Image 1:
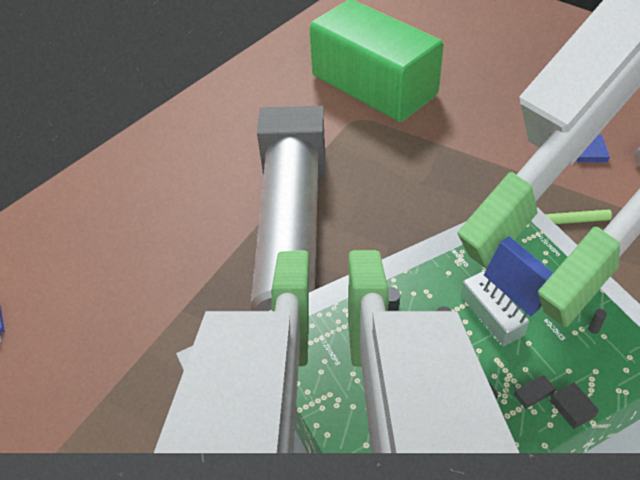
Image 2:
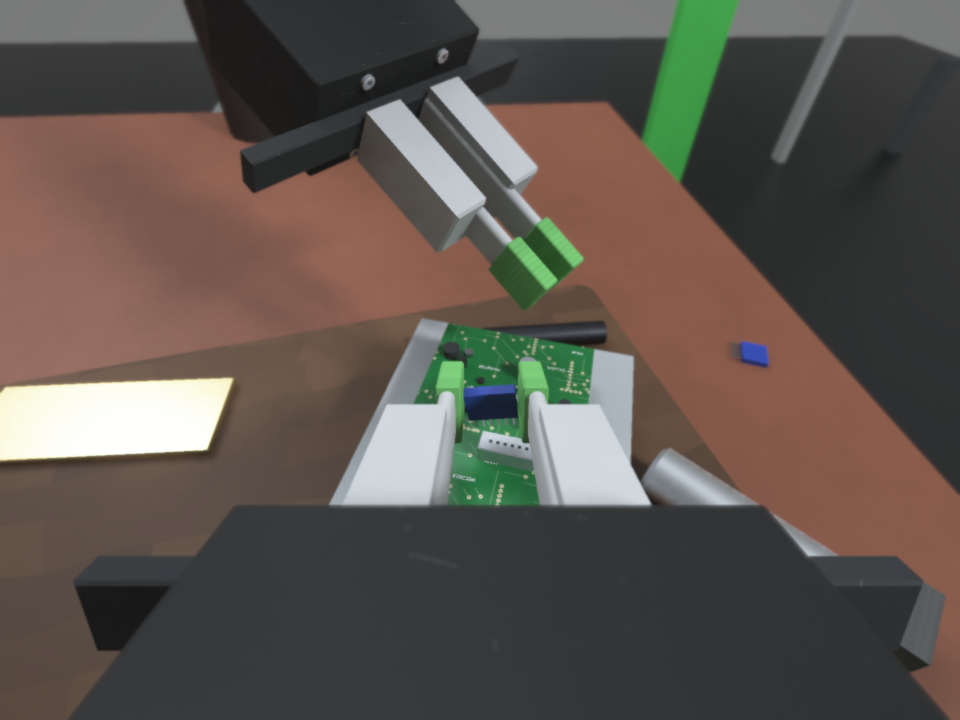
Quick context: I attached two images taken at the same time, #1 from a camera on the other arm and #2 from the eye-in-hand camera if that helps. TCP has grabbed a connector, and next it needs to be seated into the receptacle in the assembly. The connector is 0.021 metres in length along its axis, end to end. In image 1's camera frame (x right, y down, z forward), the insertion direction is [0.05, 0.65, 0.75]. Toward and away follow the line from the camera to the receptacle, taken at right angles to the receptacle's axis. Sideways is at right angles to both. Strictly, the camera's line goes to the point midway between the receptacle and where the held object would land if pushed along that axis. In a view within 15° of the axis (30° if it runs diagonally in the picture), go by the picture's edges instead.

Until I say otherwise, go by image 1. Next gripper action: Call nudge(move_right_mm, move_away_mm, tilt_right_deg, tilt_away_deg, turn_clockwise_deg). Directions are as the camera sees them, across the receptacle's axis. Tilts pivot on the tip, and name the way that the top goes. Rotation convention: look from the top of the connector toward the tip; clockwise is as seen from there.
nudge(-2.2, 5.8, -10, -1, 13)
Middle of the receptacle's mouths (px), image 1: (495, 299)
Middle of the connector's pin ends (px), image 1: (502, 305)
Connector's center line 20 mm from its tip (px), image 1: (529, 261)
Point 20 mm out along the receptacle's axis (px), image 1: (506, 254)
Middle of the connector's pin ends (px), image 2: (495, 424)
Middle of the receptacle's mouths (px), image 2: (508, 444)
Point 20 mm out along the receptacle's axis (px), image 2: (512, 409)
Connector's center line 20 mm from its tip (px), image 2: (489, 391)
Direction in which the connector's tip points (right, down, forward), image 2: [0.11, 0.62, 0.77]
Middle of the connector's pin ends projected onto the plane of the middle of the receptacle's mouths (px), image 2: (494, 434)
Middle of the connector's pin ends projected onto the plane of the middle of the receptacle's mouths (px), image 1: (499, 318)

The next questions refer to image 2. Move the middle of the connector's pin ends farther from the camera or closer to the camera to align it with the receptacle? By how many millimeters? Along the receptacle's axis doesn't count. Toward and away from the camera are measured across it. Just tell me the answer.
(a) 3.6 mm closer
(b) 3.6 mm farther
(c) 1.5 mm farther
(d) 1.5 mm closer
a

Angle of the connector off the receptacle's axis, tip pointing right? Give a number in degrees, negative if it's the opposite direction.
7

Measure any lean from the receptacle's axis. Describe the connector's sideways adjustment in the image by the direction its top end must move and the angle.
Right, 7°
